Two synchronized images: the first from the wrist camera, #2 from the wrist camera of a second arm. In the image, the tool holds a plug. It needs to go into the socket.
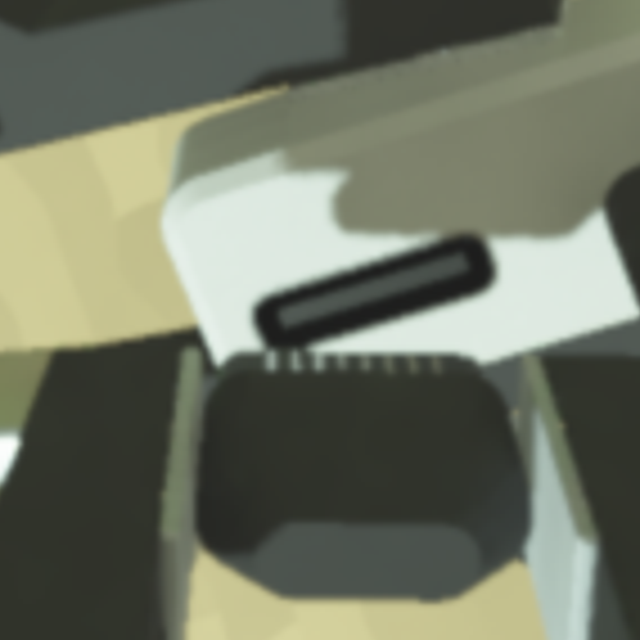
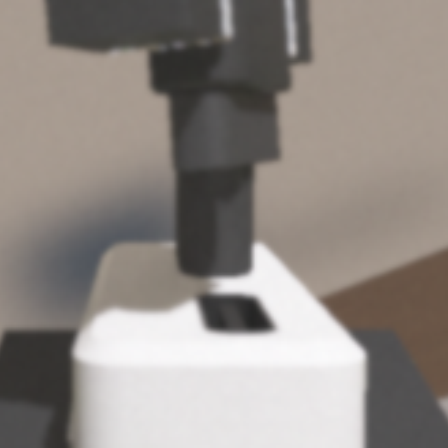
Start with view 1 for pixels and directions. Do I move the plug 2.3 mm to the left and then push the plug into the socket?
Not yet. That move goes the wrong way. Tilt the plug's rear end 4.4 degrees further from the camera, pivoting on its leading end. Twist it 20.5 degrees anticlockwise, as seen from its rear end. Move the plug 2.3 mm to the right. Then guide it straight in.

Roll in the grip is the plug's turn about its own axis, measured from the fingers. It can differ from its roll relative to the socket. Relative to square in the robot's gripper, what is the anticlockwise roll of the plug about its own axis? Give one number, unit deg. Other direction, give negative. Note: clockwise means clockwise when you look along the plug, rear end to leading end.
0.0

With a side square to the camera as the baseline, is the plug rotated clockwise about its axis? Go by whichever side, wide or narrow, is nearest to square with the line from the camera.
Yes
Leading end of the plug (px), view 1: (351, 382)
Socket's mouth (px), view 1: (372, 294)
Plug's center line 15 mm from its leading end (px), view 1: (359, 473)
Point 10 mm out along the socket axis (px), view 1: (377, 350)
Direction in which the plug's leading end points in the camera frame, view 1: [0.01, -0.32, 0.95]
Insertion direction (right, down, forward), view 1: [0.02, -0.39, 0.92]
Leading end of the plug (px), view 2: (231, 165)
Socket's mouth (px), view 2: (233, 311)
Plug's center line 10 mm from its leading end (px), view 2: (224, 61)
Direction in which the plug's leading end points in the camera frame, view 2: [0.07, 1.00, 0.06]
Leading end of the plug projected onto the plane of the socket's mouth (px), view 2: (229, 316)
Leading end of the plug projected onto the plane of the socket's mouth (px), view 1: (346, 297)
